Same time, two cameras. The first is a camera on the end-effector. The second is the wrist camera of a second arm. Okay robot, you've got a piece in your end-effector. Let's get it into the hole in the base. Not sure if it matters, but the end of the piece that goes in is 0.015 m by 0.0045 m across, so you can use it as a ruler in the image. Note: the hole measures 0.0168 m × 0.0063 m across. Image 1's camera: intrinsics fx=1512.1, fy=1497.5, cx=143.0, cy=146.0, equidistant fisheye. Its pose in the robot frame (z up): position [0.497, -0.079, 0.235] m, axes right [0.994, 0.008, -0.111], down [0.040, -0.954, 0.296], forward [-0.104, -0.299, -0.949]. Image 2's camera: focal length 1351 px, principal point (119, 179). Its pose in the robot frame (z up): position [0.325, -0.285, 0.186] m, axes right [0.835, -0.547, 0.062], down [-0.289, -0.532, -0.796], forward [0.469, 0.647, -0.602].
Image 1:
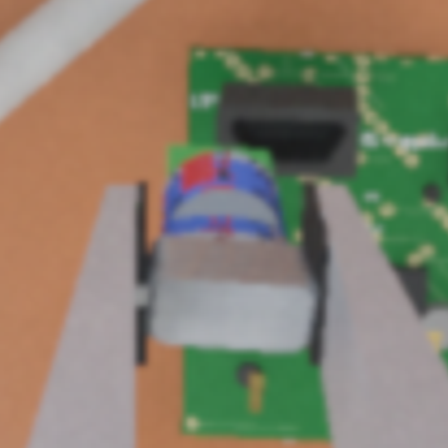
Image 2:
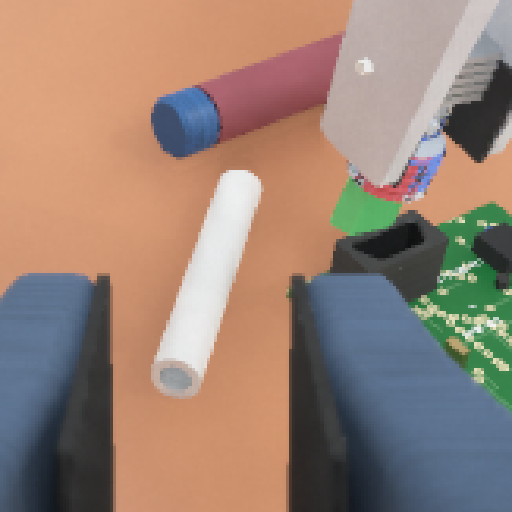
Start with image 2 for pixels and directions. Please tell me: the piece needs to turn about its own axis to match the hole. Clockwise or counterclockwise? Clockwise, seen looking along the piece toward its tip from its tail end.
counterclockwise

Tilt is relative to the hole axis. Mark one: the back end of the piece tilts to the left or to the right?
right

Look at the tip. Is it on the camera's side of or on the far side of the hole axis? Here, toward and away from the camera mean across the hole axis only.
camera's side

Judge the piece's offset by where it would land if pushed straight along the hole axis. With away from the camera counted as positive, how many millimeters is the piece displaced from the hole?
-8.1 mm

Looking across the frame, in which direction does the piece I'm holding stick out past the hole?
To the left.

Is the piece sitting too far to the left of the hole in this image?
Yes
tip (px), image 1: (216, 160)
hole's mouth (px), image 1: (287, 142)
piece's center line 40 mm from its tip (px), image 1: (230, 301)
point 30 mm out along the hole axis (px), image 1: (282, 208)
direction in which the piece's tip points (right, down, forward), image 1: [0.00, -0.43, 0.90]
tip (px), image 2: (364, 224)
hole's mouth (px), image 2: (392, 240)
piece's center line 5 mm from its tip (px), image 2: (373, 205)
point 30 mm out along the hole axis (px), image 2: (422, 116)
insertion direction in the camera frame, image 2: [-0.06, 0.80, 0.60]
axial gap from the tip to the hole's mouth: 8.5 mm
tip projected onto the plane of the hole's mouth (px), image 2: (356, 257)
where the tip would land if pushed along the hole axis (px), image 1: (220, 143)
